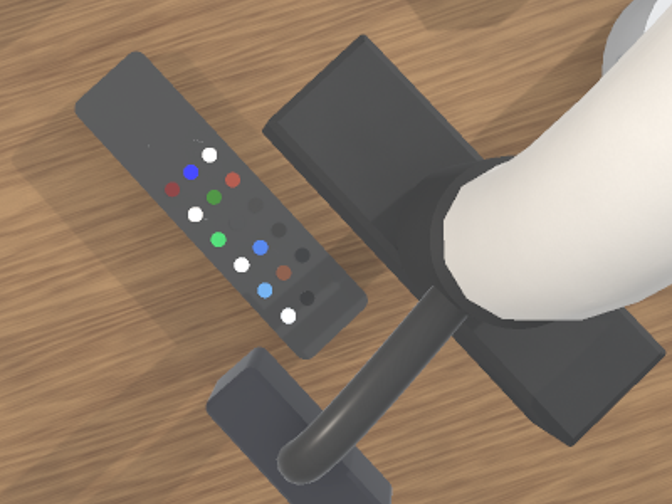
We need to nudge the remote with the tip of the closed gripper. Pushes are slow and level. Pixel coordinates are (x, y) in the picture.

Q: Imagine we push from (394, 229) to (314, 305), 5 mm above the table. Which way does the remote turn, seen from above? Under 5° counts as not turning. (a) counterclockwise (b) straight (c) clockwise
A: c
